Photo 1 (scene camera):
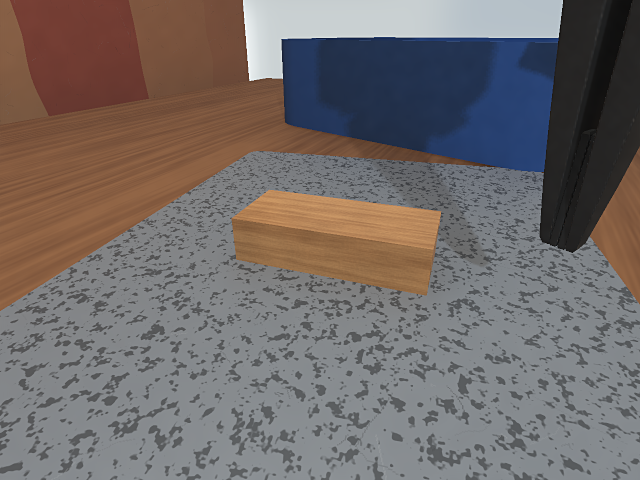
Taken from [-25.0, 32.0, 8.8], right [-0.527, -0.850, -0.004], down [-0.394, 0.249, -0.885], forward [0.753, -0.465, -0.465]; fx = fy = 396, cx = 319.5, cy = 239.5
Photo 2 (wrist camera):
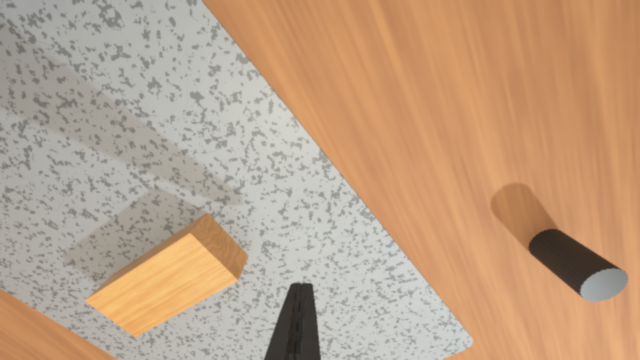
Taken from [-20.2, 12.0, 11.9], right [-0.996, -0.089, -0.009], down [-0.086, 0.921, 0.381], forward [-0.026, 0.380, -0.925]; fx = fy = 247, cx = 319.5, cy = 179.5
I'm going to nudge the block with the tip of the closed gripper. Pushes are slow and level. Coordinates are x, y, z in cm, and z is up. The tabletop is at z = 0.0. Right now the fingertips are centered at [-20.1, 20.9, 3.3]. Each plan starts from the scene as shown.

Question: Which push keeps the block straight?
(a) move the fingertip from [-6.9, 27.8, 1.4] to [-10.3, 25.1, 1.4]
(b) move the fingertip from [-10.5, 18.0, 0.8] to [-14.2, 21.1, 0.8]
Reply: (a)
